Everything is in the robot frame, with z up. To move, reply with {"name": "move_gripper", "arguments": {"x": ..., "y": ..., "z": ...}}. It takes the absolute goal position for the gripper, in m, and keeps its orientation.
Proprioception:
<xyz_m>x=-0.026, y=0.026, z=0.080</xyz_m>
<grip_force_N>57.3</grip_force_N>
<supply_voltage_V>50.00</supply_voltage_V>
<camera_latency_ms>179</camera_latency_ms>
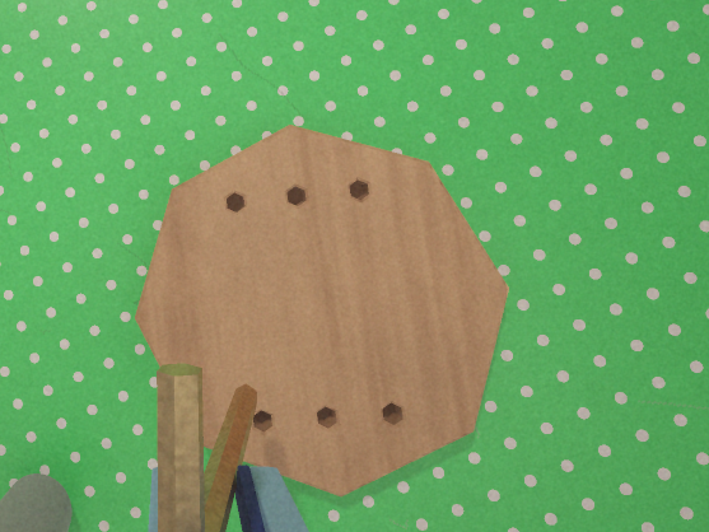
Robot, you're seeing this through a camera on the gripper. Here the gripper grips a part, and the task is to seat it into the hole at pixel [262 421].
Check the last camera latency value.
179 ms
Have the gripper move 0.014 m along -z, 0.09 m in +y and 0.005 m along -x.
{"name": "move_gripper", "arguments": {"x": -0.031, "y": 0.116, "z": 0.066}}
